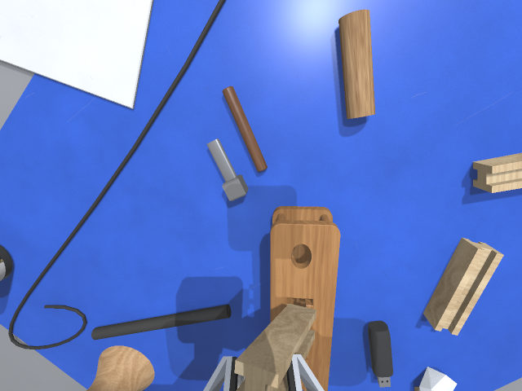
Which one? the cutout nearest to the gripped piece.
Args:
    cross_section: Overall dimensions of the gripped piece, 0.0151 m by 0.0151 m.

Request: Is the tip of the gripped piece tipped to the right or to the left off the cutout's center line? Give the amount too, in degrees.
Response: Right, 16°
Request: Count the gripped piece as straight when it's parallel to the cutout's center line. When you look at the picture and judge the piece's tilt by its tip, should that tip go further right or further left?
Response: The tip should go further left.
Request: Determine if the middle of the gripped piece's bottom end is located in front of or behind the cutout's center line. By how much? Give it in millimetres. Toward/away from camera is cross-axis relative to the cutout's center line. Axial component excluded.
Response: In front, 7.2 mm
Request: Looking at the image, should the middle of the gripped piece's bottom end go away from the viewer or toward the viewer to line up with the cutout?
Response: Away
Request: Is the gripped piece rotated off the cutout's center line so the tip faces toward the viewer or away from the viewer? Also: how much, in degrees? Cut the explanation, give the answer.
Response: Away, 22°
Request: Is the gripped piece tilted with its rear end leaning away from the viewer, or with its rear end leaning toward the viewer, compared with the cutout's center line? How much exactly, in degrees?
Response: Toward, 22°
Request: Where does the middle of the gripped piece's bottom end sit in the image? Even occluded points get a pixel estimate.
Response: x=301, y=320
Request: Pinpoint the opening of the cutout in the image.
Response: x=299, y=309
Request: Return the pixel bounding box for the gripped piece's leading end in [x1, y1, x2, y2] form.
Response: [287, 303, 316, 338]
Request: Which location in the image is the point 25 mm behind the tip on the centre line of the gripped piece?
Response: x=287, y=341
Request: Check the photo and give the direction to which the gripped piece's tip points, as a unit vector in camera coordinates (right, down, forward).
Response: [0.39, 0.08, 0.92]
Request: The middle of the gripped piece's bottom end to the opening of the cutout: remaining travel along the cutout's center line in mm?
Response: 16.9 mm
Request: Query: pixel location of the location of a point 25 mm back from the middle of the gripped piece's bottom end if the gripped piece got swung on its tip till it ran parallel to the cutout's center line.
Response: x=304, y=363
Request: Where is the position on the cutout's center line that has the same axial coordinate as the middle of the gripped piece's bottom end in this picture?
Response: x=300, y=331
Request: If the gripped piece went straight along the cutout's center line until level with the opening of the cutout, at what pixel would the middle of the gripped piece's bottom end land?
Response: x=299, y=299
